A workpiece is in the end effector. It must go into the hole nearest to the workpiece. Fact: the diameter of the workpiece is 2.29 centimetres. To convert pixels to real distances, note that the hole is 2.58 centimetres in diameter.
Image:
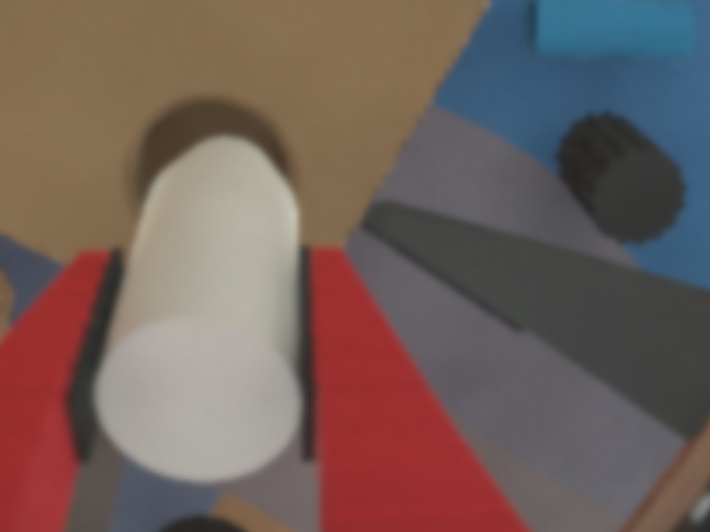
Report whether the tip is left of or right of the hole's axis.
Right
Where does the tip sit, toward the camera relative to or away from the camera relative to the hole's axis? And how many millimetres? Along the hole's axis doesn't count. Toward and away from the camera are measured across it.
Toward, 0.5 mm
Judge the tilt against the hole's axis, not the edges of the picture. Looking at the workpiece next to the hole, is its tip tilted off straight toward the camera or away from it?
Its tip is tilted off toward the camera.
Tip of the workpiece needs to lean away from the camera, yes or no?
Yes
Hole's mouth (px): (210, 180)
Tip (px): (226, 181)
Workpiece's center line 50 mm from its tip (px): (203, 357)
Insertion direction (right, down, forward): [-0.03, -0.36, 0.93]
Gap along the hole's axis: 0.8 mm
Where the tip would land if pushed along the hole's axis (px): (226, 179)
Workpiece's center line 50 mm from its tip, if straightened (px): (209, 325)
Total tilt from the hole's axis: 5 degrees
